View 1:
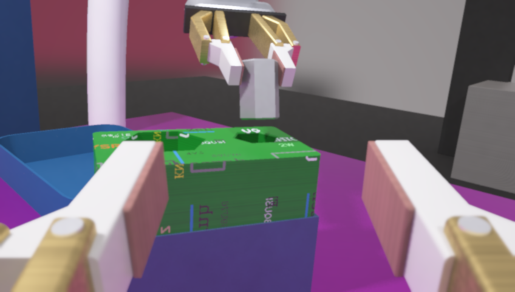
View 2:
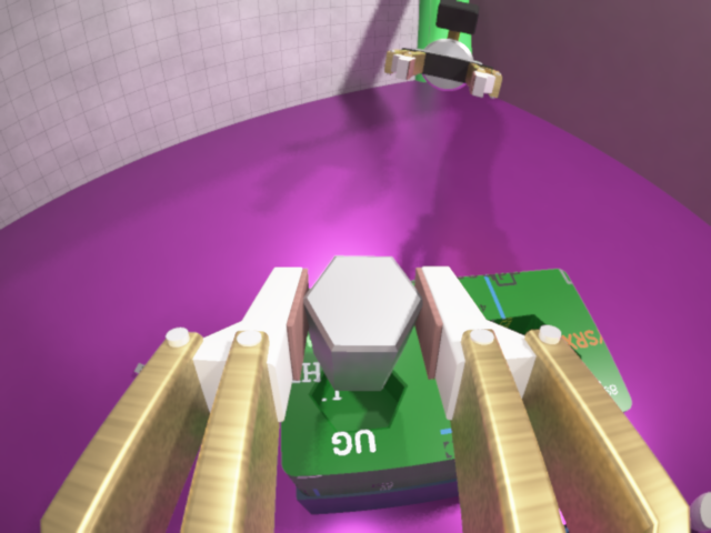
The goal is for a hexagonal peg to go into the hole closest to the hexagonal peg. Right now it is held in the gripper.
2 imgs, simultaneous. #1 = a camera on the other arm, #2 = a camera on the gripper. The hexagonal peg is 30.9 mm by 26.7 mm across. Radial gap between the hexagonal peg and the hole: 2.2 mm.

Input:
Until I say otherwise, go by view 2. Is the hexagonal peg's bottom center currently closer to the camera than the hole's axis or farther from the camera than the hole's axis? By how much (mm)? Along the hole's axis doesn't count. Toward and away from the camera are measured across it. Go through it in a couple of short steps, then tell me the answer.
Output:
View 2: bottom at [357, 355], hole at [358, 390]
View 1: bottom at [260, 119], hole at [255, 137]
Let g be the gap along the axis, d the offset away from view 2's camera, and s the offset to the right in view 2
s ≈ -0.7 mm
In view 2 it looks 12.6 mm out along the axis: 0.42 g + 0.91 d + 0.01 s = 12.6
In view 1 it looks 13.7 mm out along the axis: 0.97 g - 0.24 d - 0.07 s = 13.7
Solving: g = 15.7 mm, d = 6.6 mm
So: 6.6 mm farther
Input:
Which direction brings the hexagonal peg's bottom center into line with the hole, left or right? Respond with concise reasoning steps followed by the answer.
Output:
Bottom at [357, 355], hole at [358, 390]
Gap along the axis ≈ 15.7 mm
Pushed straight in, it lands at [357, 375]
Its miss has a component of 1.8 px left
Scale that way ≈ 2.62 px/mm
Offset = 1.8 / 2.62 = 0.7 mm
So: Right
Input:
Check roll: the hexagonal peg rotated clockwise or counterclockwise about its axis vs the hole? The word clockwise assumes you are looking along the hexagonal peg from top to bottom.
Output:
Clockwise
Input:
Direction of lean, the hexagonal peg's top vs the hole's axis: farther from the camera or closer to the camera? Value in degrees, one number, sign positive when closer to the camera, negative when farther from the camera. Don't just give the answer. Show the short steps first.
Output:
If it were straight, the hexagonal peg would be seen about 31° from end-on
It's seen about 19° from end-on
Its top leans 31 - 19 = 12° closer to the camera, so its bottom points farther from the camera
So: 12
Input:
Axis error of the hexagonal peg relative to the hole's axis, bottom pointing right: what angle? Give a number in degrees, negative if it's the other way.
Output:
-2
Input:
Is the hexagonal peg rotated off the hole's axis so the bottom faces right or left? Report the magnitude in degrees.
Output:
2° left
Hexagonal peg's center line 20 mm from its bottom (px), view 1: [259, 92]
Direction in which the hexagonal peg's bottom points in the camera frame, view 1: [0.02, 1.00, 0.08]
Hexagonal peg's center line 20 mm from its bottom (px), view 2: [360, 334]
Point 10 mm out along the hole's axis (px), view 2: [358, 379]
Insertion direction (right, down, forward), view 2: [0.00, 0.69, 0.72]
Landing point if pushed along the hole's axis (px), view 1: [258, 139]
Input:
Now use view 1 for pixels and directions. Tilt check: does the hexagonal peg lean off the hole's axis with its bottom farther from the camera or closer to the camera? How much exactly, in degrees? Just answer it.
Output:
11° closer
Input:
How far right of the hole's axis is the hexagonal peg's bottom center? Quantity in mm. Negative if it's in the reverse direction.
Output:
2.5
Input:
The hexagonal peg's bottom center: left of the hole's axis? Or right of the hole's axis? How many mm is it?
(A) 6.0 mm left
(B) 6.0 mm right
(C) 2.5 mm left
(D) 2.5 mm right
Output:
D
